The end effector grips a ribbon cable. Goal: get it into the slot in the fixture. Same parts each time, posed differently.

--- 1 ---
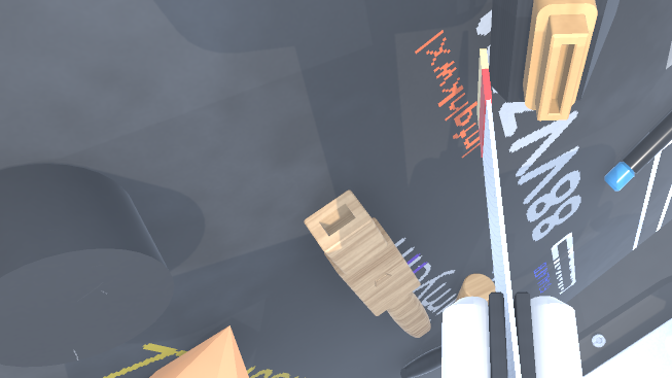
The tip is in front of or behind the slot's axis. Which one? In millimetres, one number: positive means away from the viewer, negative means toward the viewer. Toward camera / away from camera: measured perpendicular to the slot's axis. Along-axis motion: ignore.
-6.2

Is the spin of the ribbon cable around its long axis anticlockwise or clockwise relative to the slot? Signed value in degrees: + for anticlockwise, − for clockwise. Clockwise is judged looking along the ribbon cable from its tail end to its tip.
0
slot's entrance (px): (561, 82)

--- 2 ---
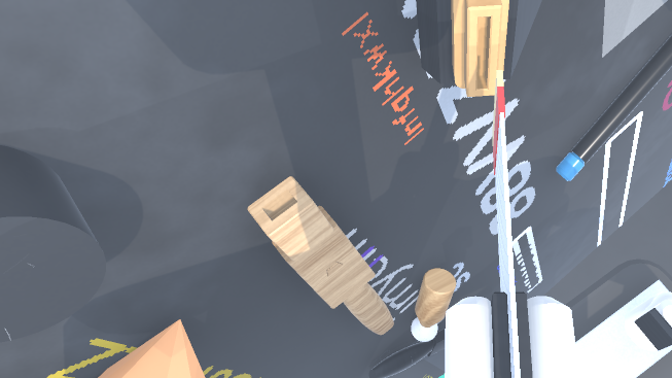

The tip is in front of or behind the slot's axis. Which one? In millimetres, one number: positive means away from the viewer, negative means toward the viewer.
1.4

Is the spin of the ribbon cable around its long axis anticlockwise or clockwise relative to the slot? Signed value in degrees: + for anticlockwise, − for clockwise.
0
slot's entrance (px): (483, 56)

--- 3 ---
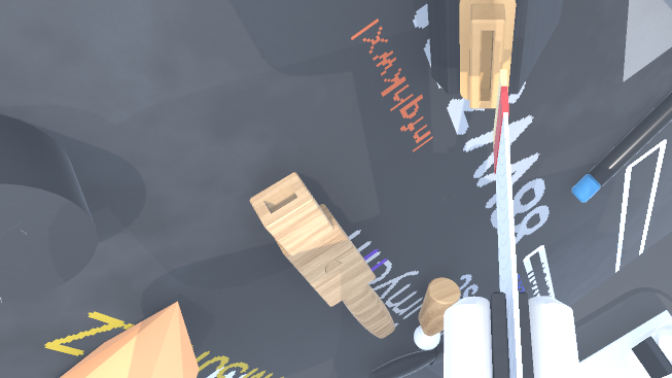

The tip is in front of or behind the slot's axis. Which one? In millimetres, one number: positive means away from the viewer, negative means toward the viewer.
-0.5

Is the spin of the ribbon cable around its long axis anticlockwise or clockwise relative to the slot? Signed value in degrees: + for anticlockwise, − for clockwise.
-2
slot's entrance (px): (486, 69)

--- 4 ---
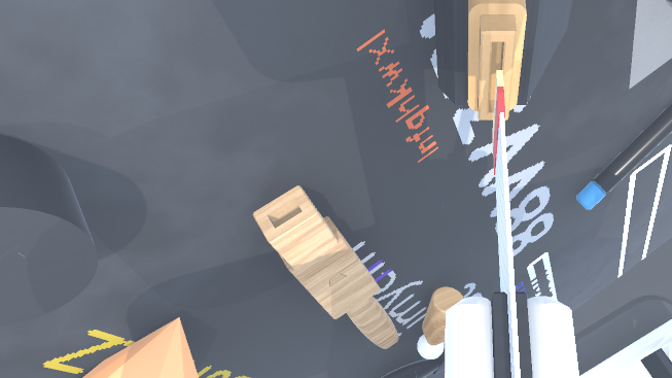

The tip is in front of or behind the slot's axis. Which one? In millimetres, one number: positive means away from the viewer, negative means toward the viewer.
0.0

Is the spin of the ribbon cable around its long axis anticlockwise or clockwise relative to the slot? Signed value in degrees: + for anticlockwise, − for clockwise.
0
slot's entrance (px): (495, 80)

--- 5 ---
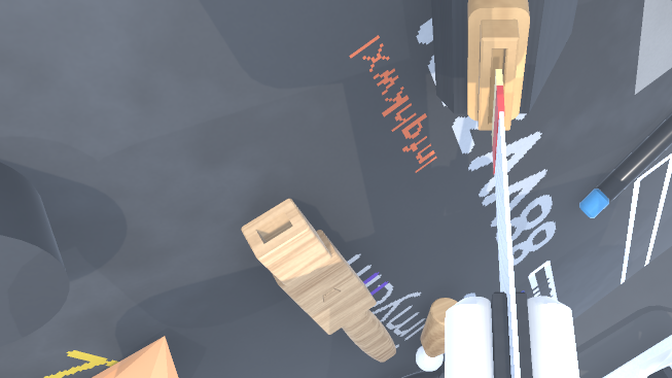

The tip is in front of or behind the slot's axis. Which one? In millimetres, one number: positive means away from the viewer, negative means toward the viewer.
3.0

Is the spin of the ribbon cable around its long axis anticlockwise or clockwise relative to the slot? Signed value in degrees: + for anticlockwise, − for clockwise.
0
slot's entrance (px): (497, 89)

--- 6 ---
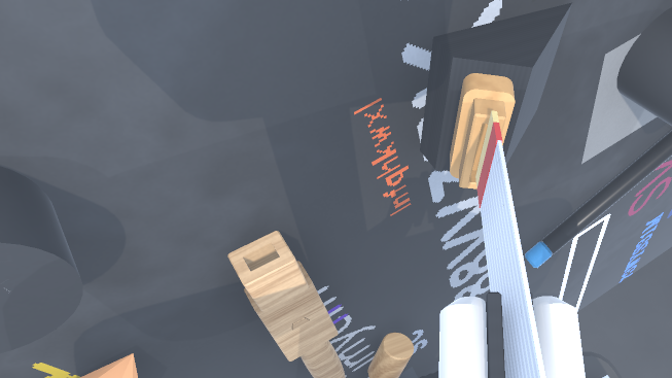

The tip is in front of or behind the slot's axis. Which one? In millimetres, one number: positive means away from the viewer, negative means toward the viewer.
-4.3

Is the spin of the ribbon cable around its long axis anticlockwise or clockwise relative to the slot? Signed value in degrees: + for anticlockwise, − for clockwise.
-2
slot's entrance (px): (481, 156)
